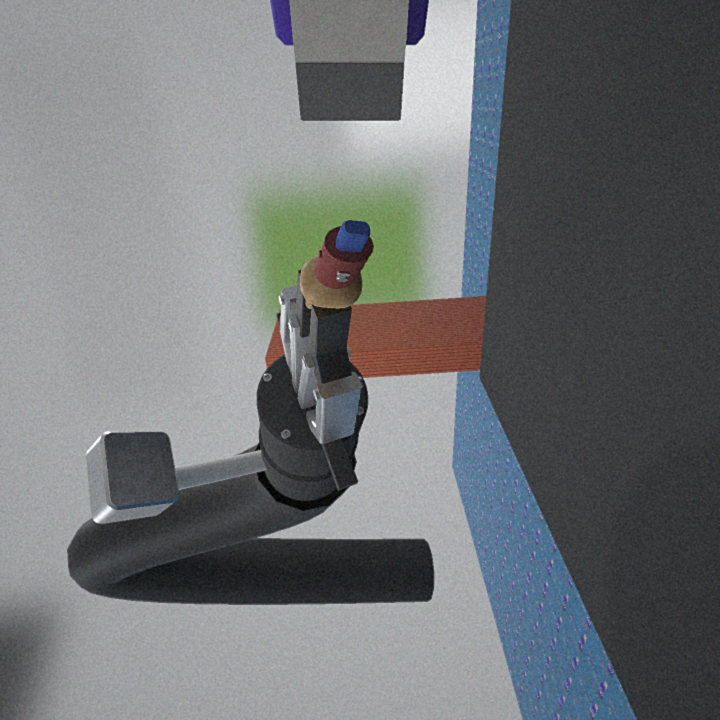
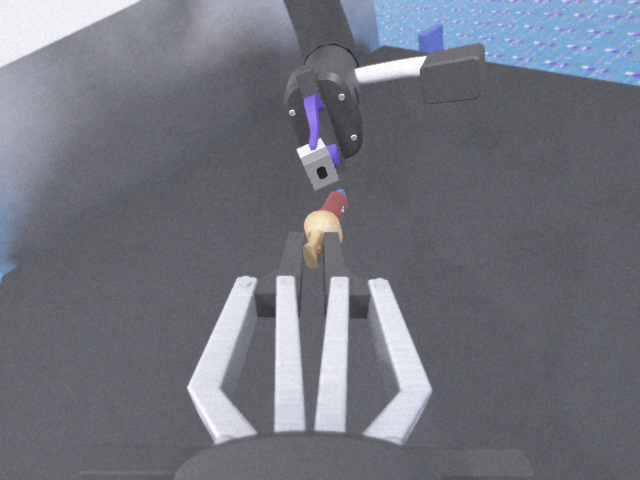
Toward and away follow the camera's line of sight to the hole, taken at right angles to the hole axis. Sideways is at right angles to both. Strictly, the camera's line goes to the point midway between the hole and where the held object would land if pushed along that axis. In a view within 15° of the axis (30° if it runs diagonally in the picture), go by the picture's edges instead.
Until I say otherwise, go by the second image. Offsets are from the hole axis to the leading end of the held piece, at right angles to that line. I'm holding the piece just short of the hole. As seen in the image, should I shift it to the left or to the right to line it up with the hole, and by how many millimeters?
To the left, 5 mm
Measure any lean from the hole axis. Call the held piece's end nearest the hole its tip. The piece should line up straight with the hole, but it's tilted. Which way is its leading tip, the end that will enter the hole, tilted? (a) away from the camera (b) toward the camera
a
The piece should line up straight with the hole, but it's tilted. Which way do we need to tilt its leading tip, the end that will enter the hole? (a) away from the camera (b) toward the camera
b
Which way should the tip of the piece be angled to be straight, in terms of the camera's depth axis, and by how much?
Toward the camera, 17°
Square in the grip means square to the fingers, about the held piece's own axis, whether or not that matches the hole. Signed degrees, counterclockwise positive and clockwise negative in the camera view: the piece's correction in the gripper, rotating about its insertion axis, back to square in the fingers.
-17°
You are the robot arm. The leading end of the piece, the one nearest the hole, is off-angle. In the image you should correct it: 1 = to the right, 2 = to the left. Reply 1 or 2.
2
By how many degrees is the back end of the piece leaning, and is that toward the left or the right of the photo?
26°, toward the left.
